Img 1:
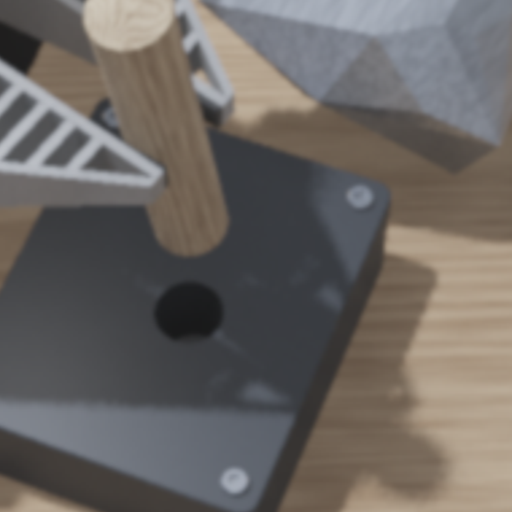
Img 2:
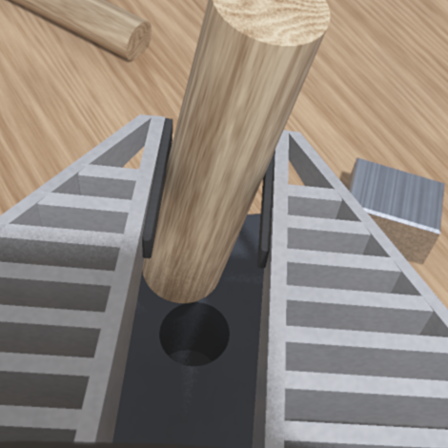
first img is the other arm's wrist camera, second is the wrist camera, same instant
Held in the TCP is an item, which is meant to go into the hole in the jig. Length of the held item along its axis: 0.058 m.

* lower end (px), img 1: (191, 223)
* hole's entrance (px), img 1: (189, 312)
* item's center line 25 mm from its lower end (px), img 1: (167, 143)
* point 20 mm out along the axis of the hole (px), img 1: (183, 255)
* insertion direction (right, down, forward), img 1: [0.03, 0.36, 0.93]
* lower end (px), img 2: (182, 266)
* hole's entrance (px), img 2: (194, 333)
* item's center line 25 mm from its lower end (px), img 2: (211, 180)
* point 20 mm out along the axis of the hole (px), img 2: (204, 277)
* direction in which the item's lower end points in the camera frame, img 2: [-0.31, 0.62, 0.72]
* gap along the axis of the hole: 24 mm
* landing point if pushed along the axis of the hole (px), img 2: (173, 336)
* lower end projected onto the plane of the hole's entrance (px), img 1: (197, 294)
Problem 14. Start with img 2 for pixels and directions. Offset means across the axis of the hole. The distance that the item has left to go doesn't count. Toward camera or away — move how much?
1 mm away from the camera.
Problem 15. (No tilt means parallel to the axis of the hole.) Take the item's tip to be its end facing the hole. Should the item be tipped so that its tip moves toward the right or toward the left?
Its tip should move toward the right.
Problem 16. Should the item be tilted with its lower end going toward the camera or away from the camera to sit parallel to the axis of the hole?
toward
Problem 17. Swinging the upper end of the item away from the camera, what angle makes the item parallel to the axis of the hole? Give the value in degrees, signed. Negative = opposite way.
3.2
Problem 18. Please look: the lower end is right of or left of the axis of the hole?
left
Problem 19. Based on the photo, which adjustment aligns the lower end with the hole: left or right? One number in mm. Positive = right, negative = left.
4
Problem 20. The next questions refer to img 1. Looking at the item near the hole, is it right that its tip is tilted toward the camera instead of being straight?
No
